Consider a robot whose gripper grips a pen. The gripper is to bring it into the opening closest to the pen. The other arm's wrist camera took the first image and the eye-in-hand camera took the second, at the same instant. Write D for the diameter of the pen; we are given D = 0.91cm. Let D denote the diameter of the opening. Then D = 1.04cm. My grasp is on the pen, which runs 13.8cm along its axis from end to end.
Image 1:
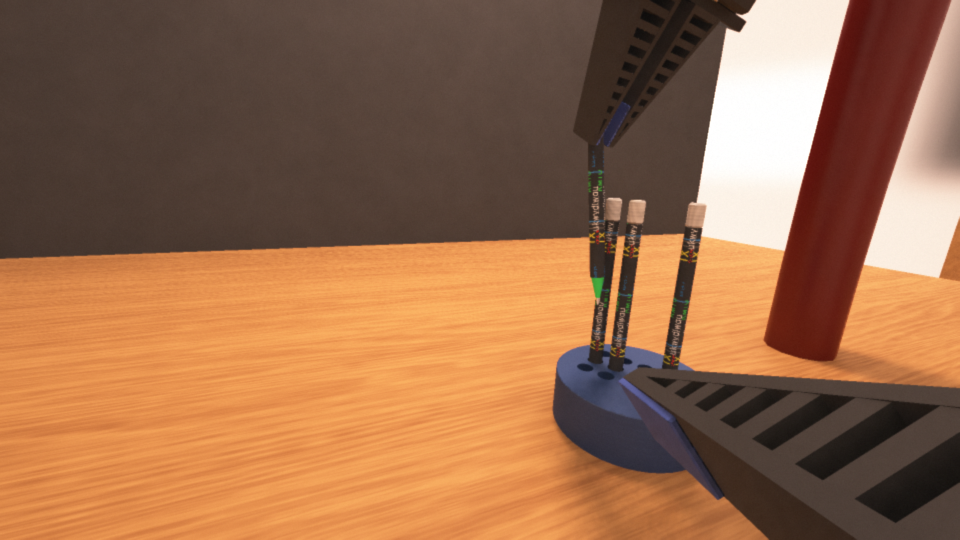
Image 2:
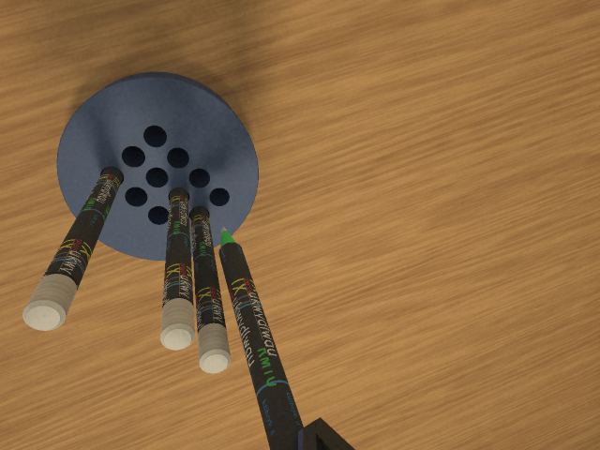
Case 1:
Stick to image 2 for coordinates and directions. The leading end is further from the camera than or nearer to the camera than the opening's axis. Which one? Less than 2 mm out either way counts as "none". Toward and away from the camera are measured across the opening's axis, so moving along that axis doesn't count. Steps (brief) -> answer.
Image 2: leading end at (223, 227), opening at (219, 197)
Image 1: leading end at (597, 304), opening at (585, 367)
Let g be the gap along the axis, d the offset away from image 2's camera, and s the offset to the right in image 2
s ≈ -1.5 mm
In image 2 it looks 12.7 mm out along the axis: 0.36 g + 0.93 d + 0.01 s = 12.7
In image 1 it looks 39.0 mm out along the axis: 0.89 g + 0.38 d - 0.25 s = 39.0
Solving: g = 45.0 mm, d = -3.7 mm
Answer: nearer

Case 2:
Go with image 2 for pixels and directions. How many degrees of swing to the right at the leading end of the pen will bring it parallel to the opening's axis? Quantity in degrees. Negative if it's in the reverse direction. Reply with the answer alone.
2

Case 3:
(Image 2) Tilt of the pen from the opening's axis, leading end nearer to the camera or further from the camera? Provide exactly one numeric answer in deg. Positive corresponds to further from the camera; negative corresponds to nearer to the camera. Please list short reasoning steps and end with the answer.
If it were straight, the pen would be seen about 25° from end-on
It's seen about 34° from end-on
Its back end leans 34 - 25 = 9° further from the camera, so its leading end points nearer to the camera
Answer: -9

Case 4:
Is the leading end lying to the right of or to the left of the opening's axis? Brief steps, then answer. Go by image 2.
Leading end at (223, 227), opening at (219, 197)
Gap along the axis ≈ 44.8 mm
Pushed straight in, it lands at (215, 191)
Its miss has a component of 3.0 px to the left
Scale that way ≈ 1.95 px/mm
Offset = 3.0 / 1.95 = 1.5 mm
Answer: left
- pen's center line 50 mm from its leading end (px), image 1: (596, 223)
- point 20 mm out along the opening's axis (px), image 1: (588, 339)
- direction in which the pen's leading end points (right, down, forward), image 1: [0.04, 0.99, 0.11]
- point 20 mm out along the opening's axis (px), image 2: (223, 211)
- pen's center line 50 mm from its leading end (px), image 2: (248, 311)
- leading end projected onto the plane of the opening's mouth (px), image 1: (590, 369)

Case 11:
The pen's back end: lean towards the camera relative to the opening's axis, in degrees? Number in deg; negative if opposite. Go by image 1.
-6

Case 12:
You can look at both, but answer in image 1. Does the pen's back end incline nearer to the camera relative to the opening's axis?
no
